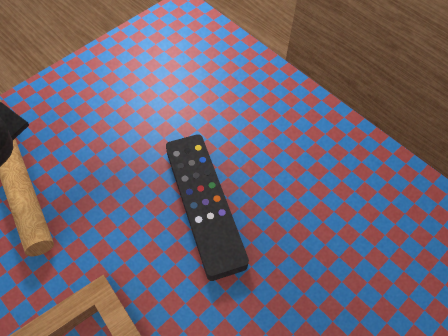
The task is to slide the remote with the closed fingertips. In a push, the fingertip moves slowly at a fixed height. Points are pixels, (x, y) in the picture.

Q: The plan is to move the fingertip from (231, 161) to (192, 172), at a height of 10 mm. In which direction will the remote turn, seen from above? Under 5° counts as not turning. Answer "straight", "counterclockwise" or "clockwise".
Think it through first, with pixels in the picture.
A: In the picture, it goes mostly left.
The center of mass is at (204, 202).
The push's line passes above the center of mass.
Pushing left, above the center of mass, turns it counterclockwise.
Answer: counterclockwise
